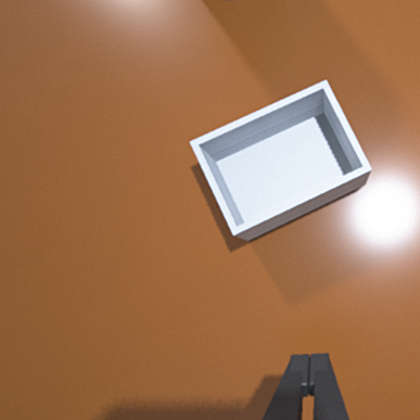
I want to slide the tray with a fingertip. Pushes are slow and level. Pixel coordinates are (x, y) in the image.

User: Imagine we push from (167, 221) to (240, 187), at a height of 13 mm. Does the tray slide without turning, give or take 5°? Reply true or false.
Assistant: true
